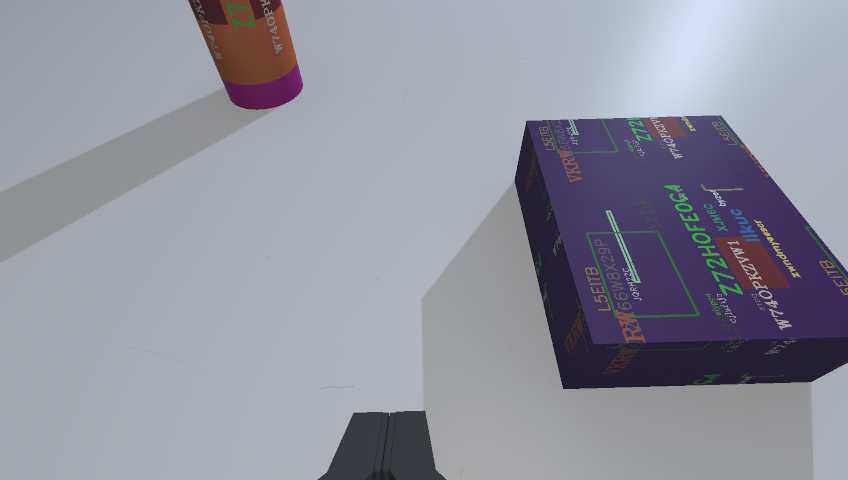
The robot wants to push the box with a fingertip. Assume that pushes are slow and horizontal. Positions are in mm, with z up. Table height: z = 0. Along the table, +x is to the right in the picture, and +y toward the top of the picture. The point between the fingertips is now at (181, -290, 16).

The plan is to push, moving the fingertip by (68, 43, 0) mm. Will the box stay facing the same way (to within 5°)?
No

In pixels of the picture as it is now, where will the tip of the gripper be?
(610, 299)

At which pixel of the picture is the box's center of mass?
(651, 235)
